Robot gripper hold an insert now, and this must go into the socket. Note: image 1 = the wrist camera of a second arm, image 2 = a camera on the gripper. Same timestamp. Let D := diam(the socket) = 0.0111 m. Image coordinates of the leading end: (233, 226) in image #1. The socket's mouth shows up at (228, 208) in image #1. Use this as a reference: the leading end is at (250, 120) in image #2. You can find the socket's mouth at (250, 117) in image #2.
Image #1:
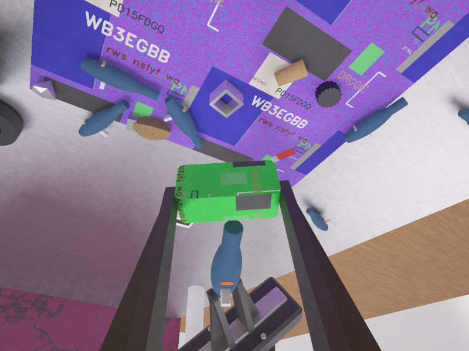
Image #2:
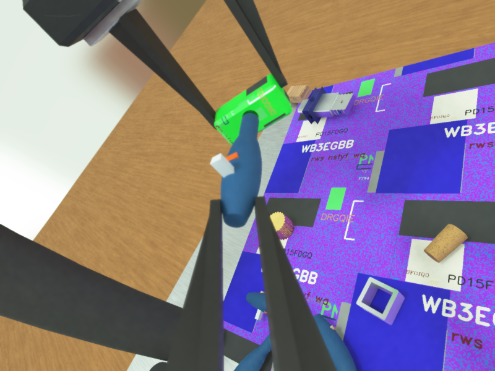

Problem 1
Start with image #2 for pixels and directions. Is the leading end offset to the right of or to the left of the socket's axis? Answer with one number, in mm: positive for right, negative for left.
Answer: 0
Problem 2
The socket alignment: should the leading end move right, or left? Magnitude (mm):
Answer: 0 mm
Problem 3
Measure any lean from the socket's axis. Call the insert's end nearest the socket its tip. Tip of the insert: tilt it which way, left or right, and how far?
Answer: 6.0° to the left
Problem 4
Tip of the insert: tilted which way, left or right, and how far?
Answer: 6.0° to the right
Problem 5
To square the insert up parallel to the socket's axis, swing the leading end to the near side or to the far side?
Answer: Far side
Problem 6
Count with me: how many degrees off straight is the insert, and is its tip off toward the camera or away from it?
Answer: 4.8 degrees, toward the camera.
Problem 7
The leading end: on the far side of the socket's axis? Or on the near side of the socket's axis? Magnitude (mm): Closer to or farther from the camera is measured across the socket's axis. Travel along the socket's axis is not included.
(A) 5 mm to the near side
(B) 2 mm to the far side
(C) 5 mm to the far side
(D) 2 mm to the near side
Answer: A
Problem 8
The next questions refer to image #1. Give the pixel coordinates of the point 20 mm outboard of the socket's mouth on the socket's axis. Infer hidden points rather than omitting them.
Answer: (229, 231)
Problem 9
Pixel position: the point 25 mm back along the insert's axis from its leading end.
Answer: (229, 251)
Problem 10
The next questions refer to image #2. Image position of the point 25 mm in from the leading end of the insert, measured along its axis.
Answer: (246, 145)
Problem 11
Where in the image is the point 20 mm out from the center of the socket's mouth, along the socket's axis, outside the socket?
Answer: (250, 134)
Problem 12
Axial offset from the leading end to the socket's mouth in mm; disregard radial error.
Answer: 11 mm
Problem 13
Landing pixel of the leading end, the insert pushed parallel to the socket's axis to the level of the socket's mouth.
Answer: (250, 111)
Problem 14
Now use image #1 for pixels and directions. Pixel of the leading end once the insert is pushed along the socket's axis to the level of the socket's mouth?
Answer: (233, 213)
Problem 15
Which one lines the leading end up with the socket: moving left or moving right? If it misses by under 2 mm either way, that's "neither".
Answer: Left
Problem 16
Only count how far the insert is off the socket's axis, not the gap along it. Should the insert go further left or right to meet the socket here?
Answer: left
